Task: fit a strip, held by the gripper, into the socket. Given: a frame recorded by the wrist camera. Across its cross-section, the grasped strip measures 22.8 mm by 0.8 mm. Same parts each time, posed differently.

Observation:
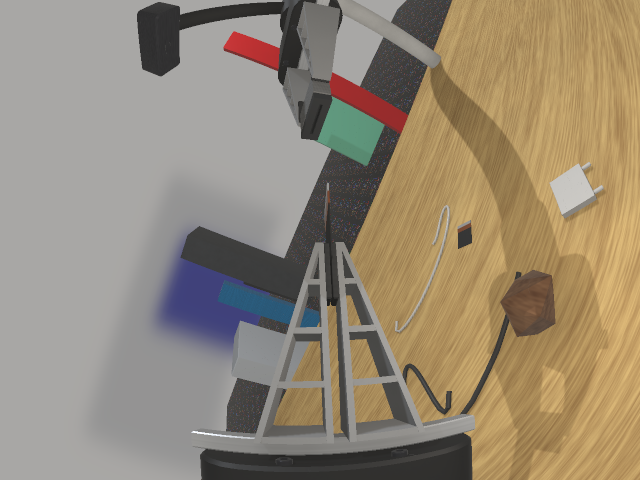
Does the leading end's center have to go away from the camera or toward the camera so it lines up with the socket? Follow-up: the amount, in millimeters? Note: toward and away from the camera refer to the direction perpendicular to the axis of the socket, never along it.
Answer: 4.3 mm away

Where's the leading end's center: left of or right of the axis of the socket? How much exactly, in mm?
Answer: 1.2 mm right
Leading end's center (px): (326, 199)
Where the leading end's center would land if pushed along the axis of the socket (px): (317, 114)
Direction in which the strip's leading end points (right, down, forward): [-0.04, -0.88, 0.47]

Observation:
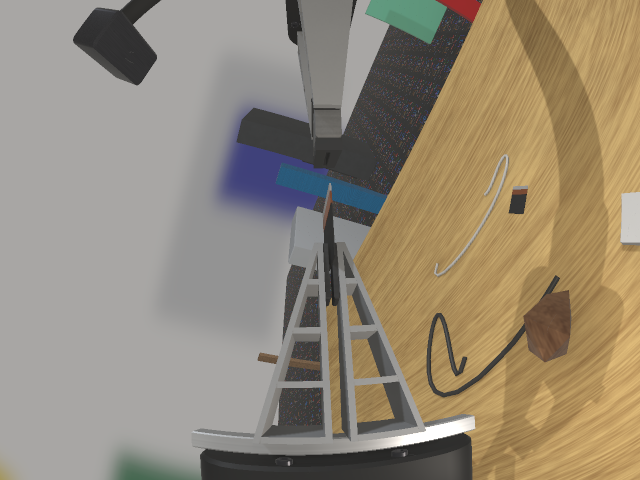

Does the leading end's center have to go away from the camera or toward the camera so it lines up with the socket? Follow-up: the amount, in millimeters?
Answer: 3.2 mm toward

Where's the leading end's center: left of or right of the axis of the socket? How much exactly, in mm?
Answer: 0.3 mm left
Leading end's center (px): (326, 199)
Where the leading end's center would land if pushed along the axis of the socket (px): (325, 161)
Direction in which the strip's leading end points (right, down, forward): [-0.04, -0.88, 0.47]

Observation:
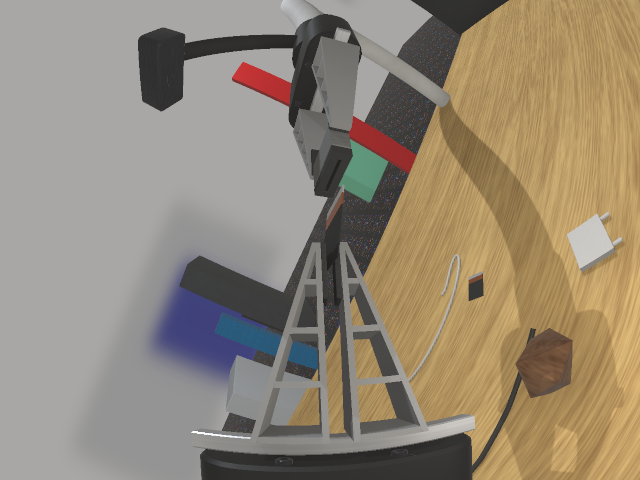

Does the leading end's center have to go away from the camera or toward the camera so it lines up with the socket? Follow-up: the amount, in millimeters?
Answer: 6.0 mm away
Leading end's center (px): (335, 200)
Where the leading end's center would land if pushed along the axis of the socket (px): (332, 168)
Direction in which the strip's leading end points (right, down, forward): [0.10, -0.87, 0.48]

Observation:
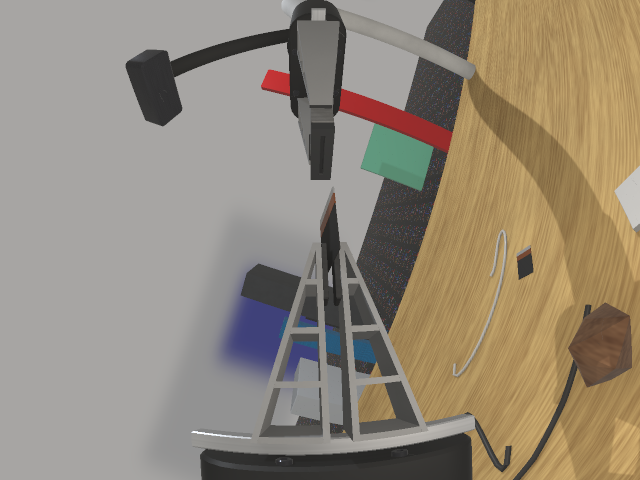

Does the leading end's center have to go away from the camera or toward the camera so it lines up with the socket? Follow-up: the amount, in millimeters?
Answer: 11.1 mm toward

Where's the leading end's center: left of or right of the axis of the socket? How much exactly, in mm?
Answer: 0.8 mm right
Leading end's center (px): (326, 205)
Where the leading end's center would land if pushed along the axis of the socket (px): (324, 172)
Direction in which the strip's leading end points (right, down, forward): [-0.05, -0.79, 0.61]

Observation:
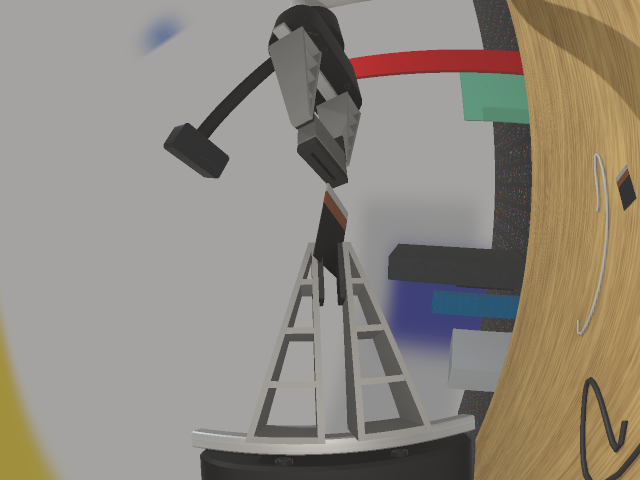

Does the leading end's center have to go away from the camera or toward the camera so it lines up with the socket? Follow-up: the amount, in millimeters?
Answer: 2.2 mm away

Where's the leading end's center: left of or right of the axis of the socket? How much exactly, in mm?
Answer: 5.4 mm right
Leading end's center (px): (338, 199)
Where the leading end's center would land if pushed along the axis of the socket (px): (335, 164)
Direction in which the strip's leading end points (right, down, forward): [0.16, -0.89, 0.43]

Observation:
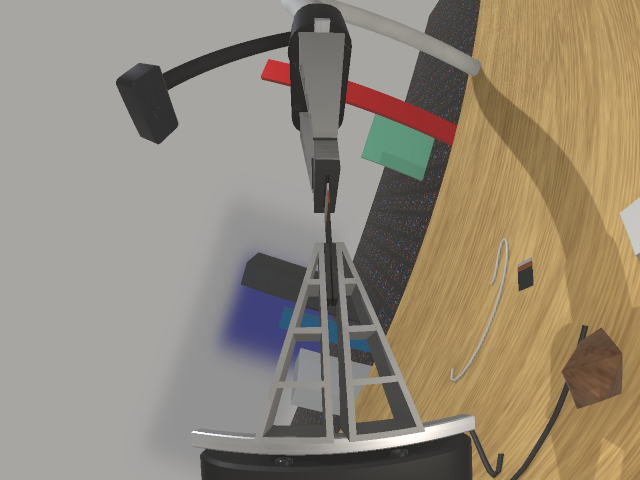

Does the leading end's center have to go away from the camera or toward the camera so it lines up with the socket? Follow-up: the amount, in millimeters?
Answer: 0.0 mm

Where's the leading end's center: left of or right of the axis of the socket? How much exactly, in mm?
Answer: 0.0 mm
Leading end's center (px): (326, 199)
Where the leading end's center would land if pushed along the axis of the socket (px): (325, 192)
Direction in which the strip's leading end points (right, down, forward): [-0.04, -0.88, 0.47]

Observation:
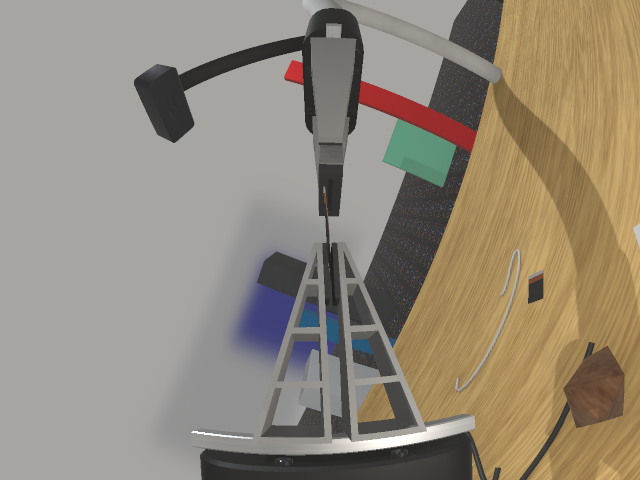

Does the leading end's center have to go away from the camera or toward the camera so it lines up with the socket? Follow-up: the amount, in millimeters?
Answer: 1.4 mm toward

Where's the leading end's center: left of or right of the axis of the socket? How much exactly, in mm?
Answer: 1.5 mm left
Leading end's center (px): (326, 205)
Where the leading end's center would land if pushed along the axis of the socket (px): (326, 198)
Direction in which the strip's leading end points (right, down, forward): [-0.03, -0.78, 0.62]

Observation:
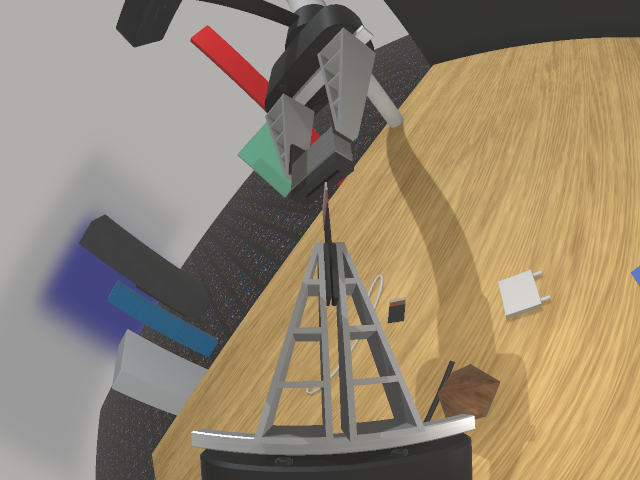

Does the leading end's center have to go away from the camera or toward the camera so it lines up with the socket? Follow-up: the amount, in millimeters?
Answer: 1.4 mm toward

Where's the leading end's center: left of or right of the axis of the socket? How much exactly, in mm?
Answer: 1.3 mm right
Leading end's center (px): (324, 197)
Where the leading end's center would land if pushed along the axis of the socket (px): (323, 187)
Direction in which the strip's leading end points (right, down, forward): [-0.07, -0.92, 0.39]
